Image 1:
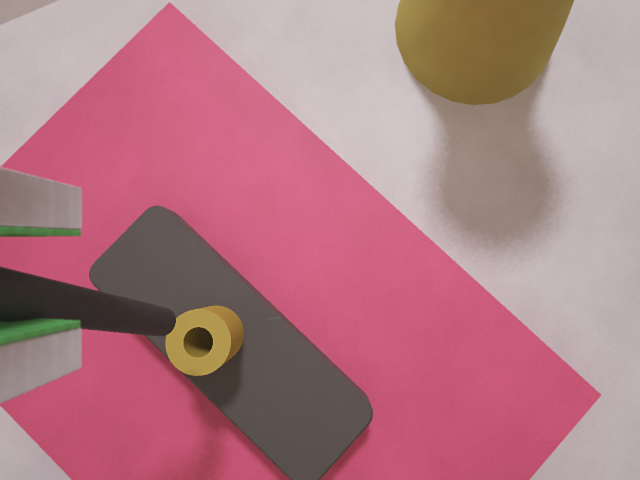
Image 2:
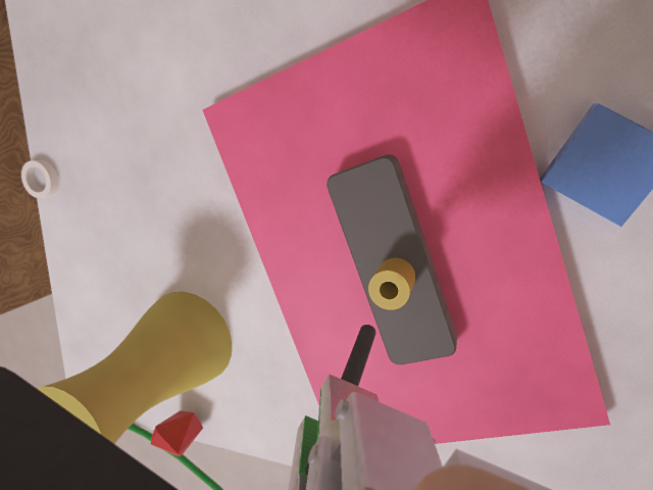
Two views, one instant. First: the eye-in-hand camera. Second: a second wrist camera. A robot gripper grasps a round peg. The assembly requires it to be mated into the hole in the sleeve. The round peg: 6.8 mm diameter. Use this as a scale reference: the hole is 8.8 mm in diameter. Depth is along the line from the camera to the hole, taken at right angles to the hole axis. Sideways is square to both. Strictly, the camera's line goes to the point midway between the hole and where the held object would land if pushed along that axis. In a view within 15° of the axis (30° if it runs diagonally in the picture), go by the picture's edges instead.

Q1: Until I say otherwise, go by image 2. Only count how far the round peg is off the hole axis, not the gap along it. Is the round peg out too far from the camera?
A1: Yes
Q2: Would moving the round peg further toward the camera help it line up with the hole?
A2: Yes
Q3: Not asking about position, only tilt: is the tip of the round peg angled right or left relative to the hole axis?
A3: Left
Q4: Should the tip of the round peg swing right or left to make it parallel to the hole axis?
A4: Right
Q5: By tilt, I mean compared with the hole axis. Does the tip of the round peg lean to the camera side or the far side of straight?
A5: It leans to the camera side, by 9°.
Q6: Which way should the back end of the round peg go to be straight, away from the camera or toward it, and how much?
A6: Toward the camera, 9 degrees.
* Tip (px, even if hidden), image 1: [163, 321]
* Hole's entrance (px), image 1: [198, 342]
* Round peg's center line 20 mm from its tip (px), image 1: [116, 313]
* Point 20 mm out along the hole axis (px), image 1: [175, 352]
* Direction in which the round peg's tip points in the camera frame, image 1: [0.09, 0.25, 0.96]
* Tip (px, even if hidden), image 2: [368, 330]
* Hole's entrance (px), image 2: [388, 290]
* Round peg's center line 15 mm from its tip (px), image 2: [360, 353]
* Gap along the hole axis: 27.6 mm
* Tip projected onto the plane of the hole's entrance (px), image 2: [381, 305]
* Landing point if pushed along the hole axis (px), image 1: [197, 313]
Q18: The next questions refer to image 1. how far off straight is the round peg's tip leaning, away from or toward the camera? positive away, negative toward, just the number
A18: -2°
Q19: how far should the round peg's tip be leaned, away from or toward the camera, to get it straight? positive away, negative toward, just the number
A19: +2°
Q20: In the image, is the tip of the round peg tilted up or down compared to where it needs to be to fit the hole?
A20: down
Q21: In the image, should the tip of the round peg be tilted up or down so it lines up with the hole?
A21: up
